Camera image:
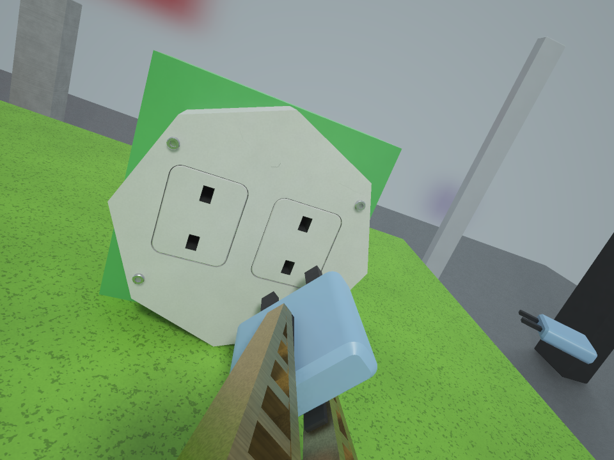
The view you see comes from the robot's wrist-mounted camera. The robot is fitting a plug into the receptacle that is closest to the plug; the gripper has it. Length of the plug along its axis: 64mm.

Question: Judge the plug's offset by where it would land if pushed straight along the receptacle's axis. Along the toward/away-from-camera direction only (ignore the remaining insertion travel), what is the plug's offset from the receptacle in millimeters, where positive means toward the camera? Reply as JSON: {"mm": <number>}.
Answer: {"mm": -12.2}

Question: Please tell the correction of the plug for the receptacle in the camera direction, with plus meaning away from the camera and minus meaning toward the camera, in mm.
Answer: -12.2 mm

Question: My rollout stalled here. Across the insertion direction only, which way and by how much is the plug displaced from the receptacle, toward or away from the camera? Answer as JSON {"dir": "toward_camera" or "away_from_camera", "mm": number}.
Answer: {"dir": "away_from_camera", "mm": 12.2}

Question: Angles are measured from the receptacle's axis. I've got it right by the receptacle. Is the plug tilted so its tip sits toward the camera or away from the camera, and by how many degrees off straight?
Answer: Tip away from the camera, 3°

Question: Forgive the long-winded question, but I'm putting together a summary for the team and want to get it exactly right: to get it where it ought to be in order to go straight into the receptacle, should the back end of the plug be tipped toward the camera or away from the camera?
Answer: Away

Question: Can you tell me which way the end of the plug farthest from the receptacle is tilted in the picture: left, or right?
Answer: Left

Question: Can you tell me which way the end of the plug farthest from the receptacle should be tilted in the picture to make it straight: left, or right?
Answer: Right

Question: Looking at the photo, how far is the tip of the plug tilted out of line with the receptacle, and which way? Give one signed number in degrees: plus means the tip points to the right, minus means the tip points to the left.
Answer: 5°

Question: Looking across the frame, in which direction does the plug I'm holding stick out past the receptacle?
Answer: To the left.

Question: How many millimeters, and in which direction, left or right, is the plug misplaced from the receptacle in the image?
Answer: 6.6 mm, left

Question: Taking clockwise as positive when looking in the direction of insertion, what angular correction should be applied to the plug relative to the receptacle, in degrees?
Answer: -37°

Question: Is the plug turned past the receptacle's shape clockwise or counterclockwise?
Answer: clockwise
